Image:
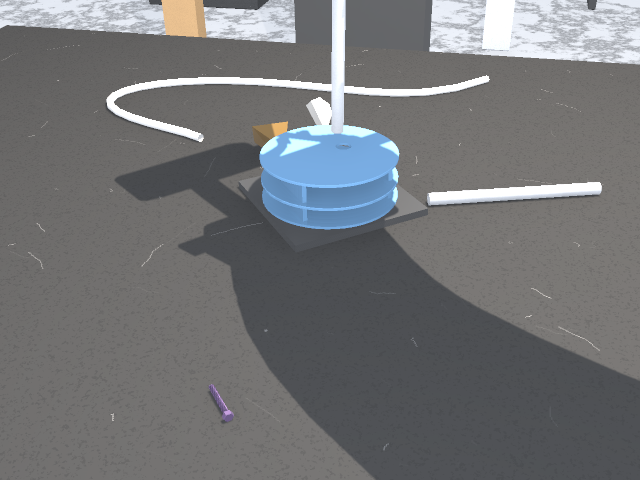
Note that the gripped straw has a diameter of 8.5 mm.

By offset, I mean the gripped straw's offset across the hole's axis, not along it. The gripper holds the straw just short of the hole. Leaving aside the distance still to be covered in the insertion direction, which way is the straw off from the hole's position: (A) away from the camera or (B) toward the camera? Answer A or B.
A
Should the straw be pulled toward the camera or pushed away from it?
pulled
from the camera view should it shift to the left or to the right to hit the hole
to the right
